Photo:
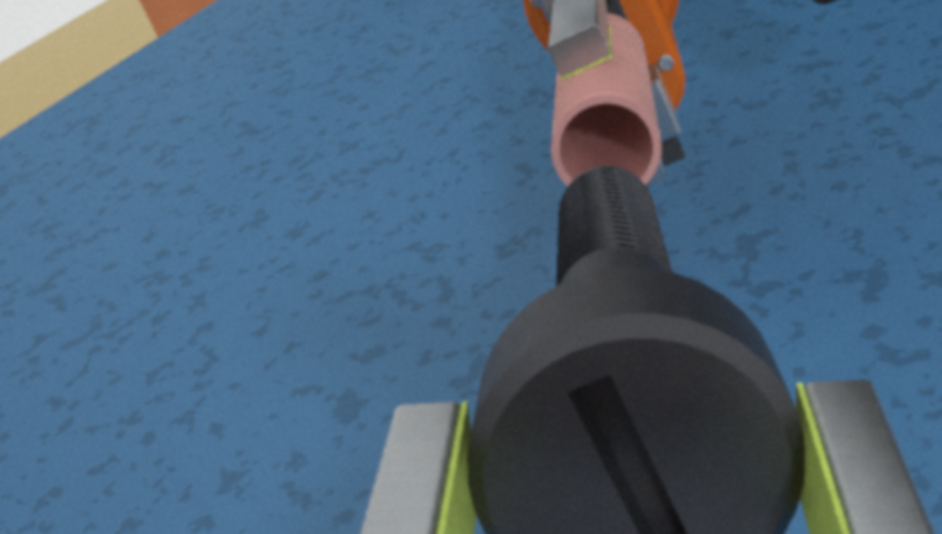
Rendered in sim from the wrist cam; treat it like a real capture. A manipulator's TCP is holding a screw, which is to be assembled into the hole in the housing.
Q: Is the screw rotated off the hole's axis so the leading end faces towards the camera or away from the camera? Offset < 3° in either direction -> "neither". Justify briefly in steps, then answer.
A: If it were straight, the screw would be seen about 22° from end-on
It's seen about 15° from end-on
Its rear end leans 22 - 15 = 7° towards the camera, so its leading end points away from the camera
So: away
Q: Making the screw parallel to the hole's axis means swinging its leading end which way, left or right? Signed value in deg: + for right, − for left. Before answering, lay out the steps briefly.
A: Leading end at (606, 211)
50 mm back along its center line: (615, 294)
If it were straight, that would be at (611, 328)
The difference has a component of 5.9 px right
At about 6.16 px/mm, that's 5.9 / 6.16 = 1.0 mm
Its rear end leans asin(1.0 / 50) = 1° that way, so its leading end points left
So: 1
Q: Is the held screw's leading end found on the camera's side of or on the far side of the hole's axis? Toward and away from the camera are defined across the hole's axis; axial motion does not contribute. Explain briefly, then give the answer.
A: Leading end at (606, 211), hole at (606, 149)
Gap along the axis ≈ 27.7 mm
Pushed straight in, it lands at (604, 164)
Its miss has a component of 15.2 px away from the camera
Scale that way ≈ 4.29 px/mm
Offset = 15.2 / 4.29 = 3.5 mm
So: far side
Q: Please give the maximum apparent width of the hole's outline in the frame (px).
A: 94
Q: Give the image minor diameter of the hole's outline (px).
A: 89
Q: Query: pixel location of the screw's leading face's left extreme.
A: (561, 214)
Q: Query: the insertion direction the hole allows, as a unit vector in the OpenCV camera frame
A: [0.02, -0.50, 0.87]
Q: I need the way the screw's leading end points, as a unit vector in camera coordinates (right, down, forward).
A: [0.01, -0.39, 0.92]
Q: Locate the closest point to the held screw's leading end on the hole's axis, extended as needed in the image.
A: (608, 195)
